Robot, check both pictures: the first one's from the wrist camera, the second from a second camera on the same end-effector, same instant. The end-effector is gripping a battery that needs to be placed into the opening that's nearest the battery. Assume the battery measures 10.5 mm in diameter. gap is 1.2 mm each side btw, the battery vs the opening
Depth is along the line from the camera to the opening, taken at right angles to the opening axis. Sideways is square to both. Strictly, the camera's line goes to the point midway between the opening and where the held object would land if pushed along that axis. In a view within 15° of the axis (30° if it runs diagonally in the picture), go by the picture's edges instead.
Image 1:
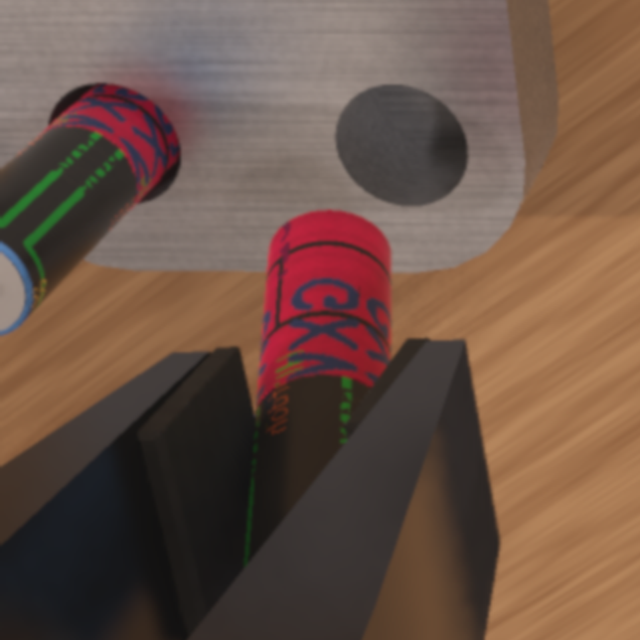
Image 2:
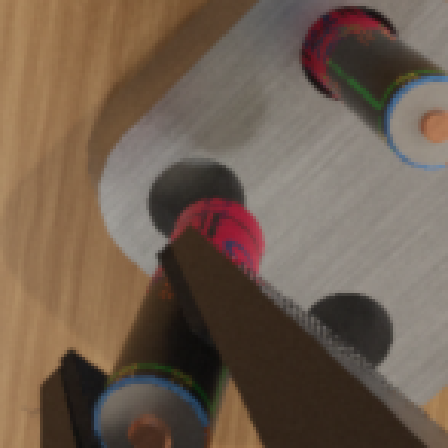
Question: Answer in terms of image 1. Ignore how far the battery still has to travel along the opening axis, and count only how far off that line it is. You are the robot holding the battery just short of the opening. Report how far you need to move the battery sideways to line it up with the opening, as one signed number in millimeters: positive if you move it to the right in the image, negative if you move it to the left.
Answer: +1 mm
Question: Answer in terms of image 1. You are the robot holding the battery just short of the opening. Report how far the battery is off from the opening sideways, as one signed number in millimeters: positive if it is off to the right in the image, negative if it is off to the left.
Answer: -1 mm
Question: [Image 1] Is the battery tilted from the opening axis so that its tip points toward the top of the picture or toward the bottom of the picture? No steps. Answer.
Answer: up
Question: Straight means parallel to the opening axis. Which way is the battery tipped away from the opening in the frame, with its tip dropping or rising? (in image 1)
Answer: rising
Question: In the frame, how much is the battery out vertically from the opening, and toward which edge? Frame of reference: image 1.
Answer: 2 mm, toward the bottom edge
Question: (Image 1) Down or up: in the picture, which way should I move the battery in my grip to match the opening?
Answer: up
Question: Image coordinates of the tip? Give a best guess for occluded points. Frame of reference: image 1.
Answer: (330, 253)
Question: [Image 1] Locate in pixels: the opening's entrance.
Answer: (401, 146)
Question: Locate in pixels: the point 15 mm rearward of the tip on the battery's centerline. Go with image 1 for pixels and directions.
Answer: (325, 365)
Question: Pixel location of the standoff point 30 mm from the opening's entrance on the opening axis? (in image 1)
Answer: (300, 288)
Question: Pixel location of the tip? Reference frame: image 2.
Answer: (219, 238)
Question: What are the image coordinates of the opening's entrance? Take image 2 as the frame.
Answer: (196, 202)
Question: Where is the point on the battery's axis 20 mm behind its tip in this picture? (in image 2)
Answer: (193, 312)
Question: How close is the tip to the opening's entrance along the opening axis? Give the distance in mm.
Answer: 19 mm
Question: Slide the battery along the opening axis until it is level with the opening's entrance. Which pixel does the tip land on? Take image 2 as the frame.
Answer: (191, 184)
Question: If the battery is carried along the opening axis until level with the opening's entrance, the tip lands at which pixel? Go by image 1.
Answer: (390, 168)
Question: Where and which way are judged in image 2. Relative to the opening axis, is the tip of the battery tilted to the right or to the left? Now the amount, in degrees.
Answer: 17 degrees right
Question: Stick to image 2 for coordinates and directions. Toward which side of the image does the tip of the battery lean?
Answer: Right
